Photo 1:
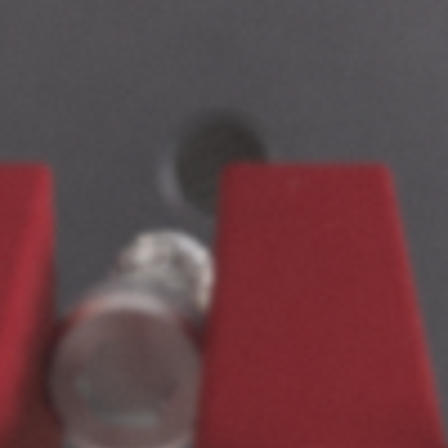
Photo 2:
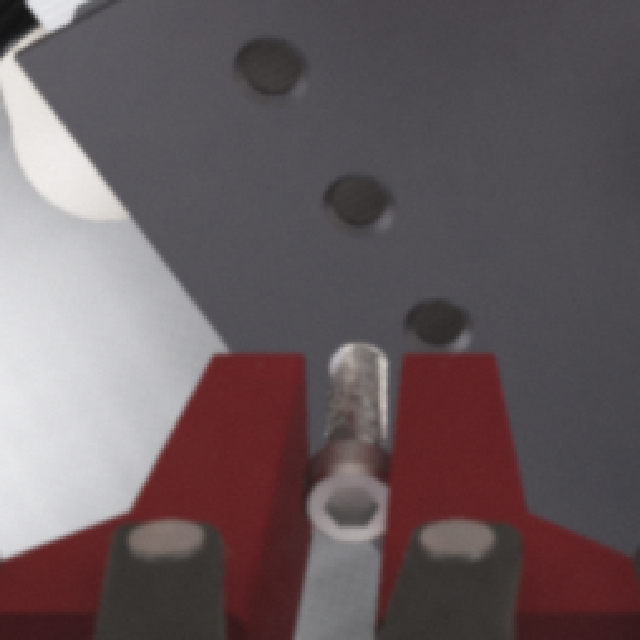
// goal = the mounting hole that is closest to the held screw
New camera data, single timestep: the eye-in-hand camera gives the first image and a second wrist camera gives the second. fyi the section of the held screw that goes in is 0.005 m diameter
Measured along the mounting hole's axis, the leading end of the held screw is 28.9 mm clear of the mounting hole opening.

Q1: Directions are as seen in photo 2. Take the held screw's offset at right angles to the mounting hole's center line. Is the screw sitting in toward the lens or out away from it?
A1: in

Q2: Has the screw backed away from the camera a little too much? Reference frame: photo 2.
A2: No

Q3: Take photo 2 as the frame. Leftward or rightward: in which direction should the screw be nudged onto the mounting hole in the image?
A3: Leftward

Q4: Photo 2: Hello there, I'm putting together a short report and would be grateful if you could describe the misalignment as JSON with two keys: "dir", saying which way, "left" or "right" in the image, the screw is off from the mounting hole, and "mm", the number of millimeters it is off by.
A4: {"dir": "right", "mm": 1}
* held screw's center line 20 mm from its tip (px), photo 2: (351, 503)
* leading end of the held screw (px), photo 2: (359, 365)
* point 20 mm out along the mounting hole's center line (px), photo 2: (347, 318)
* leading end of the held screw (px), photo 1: (165, 278)
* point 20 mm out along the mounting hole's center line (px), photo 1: (205, 227)
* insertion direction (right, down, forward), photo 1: [0.00, -0.20, 0.98]
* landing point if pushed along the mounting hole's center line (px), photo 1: (194, 189)

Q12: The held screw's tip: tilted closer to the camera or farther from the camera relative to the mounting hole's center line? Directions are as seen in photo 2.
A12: farther

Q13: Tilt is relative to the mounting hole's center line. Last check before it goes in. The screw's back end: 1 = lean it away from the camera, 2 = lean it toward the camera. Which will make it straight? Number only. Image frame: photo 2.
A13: 1
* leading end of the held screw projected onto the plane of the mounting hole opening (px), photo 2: (374, 196)
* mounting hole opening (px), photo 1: (221, 171)
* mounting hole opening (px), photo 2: (358, 206)

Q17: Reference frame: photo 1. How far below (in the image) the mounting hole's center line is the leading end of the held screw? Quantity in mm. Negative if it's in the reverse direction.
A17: 1

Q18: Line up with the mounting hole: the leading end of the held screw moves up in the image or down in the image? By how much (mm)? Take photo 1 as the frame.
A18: up, 1 mm
